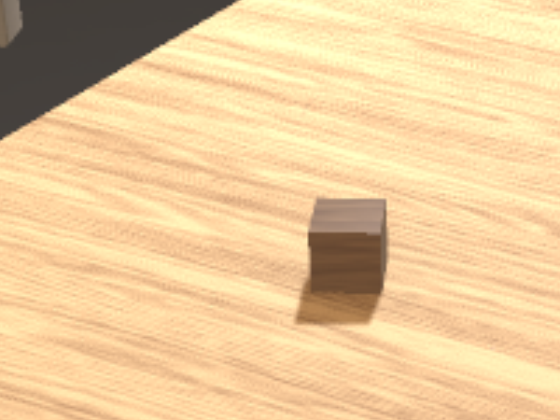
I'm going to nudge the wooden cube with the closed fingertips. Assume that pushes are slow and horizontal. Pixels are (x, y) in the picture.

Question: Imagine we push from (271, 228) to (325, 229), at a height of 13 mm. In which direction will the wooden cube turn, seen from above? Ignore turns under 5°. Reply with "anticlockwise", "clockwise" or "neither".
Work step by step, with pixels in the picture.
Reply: In the picture, it goes mostly right.
The center of mass is at (349, 245).
The push's line passes above the center of mass.
Pushing right, above the center of mass, turns it clockwise.
Answer: clockwise
